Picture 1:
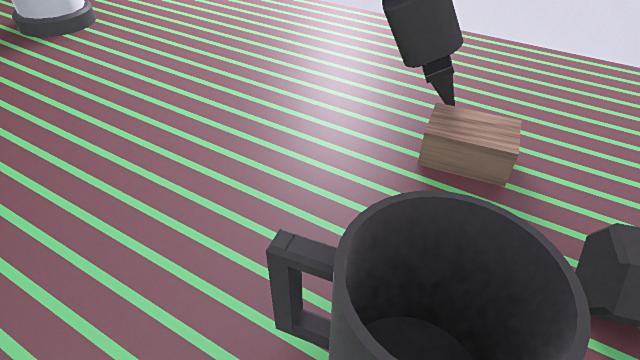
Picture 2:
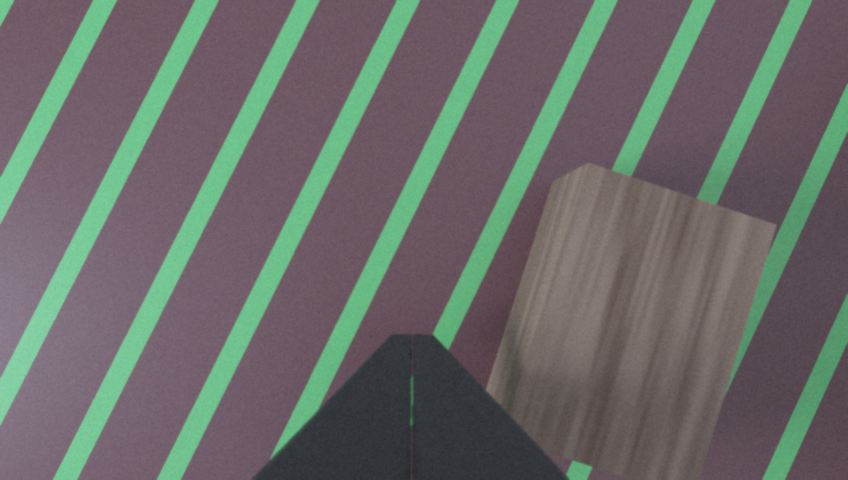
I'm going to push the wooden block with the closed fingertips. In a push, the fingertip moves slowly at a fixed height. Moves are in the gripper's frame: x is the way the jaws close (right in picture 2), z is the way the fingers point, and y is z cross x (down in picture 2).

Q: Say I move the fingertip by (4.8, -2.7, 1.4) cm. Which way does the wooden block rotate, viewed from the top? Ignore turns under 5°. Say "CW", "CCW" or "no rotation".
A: CW

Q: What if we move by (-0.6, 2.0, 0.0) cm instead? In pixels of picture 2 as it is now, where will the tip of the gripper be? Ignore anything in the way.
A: (389, 401)

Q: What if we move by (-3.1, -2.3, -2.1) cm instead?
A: (253, 308)

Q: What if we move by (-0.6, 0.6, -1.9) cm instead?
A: (383, 414)
